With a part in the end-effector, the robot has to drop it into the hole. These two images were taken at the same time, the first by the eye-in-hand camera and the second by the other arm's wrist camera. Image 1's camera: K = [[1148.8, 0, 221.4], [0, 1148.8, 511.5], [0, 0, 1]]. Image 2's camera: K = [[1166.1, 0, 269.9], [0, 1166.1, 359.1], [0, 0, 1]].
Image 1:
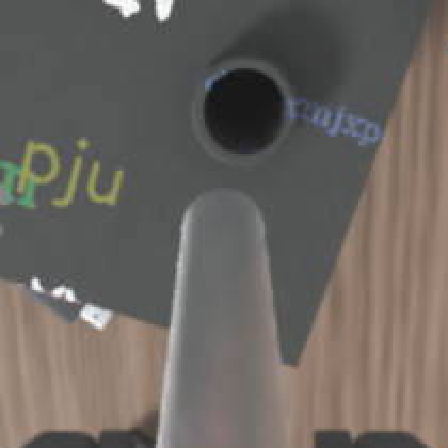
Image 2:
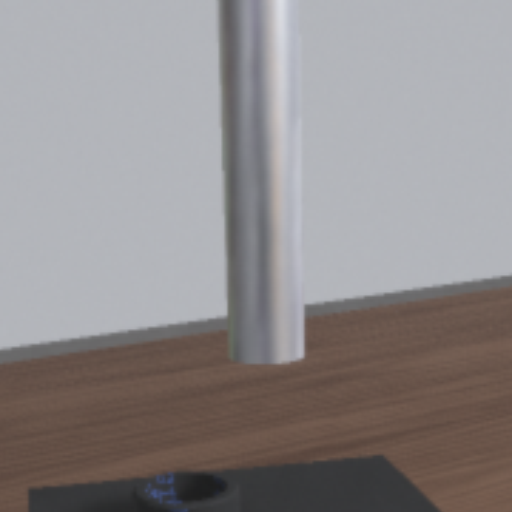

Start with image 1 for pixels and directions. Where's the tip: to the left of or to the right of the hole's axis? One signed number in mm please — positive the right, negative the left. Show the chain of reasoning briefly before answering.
Tip at (223, 229), hole at (244, 112)
Gap along the axis ≈ 15.5 mm
Pushed straight in, it lands at (223, 197)
Its miss has a component of 20.9 px to the left
Scale that way ≈ 8.07 px/mm
Offset = 20.9 / 8.07 = 2.6 mm
Answer: -2.6

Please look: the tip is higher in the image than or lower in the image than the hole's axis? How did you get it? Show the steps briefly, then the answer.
Tip at (223, 229), hole at (244, 112)
Gap along the axis ≈ 15.5 mm
Pushed straight in, it lands at (223, 197)
Its miss has a component of 85.4 px toward the bottom of the picture
Scale that way ≈ 8.29 px/mm
Offset = 85.4 / 8.29 = 10.3 mm
Answer: Lower

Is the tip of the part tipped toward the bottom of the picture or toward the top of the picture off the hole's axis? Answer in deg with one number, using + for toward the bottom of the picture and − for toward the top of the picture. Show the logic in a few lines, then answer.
Tip at (223, 229)
50 mm back along its center line: (224, 398)
If it were straight, that would be at (224, 398)
The difference has a component of 0.0 px toward the bottom of the picture
At about 12.23 px/mm, that's 0.0 / 12.23 = 0.0 mm
Its back end leans asin(0.0 / 50) = 0° that way
Answer: 0

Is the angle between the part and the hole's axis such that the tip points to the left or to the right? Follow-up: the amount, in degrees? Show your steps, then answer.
Tip at (223, 229)
50 mm back along its center line: (224, 398)
If it were straight, that would be at (224, 398)
The difference has a component of 0.0 px to the left
At about 13.19 px/mm, that's 0.0 / 13.19 = 0.0 mm
Its back end leans asin(0.0 / 50) = 0° that way
Answer: 0 deg
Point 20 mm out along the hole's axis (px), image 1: (247, 143)
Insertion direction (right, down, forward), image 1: [0.00, -0.47, 0.88]
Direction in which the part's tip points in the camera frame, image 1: [0.00, -0.47, 0.88]
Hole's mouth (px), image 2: (186, 487)
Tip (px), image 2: (266, 355)
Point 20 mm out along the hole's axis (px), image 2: (179, 326)
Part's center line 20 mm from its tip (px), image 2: (262, 189)
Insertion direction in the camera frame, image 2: [0.02, 0.97, 0.24]
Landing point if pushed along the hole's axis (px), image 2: (269, 477)
